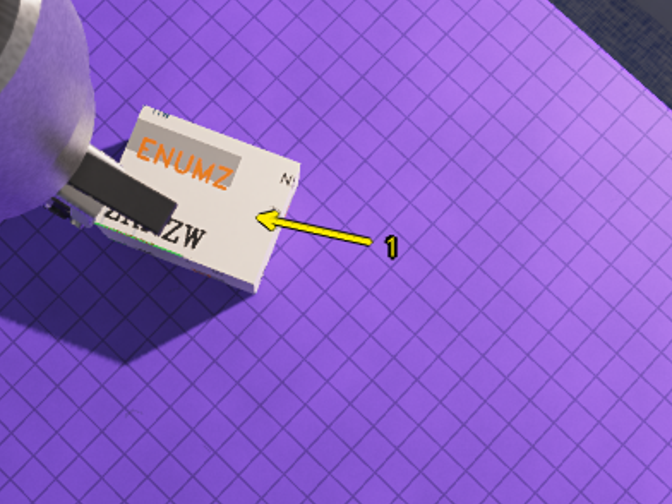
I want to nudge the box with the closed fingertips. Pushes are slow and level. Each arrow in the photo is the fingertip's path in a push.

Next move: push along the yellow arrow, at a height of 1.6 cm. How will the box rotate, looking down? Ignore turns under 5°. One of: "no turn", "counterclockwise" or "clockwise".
no turn
